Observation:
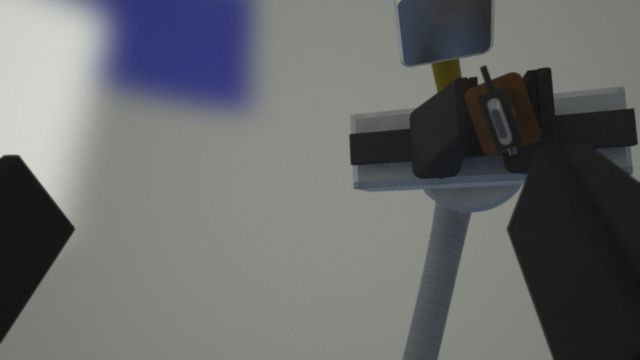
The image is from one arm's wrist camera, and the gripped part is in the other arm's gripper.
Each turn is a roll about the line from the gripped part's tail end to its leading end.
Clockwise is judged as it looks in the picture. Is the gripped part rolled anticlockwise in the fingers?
yes
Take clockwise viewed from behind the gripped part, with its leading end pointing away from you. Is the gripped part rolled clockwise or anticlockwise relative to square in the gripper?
clockwise
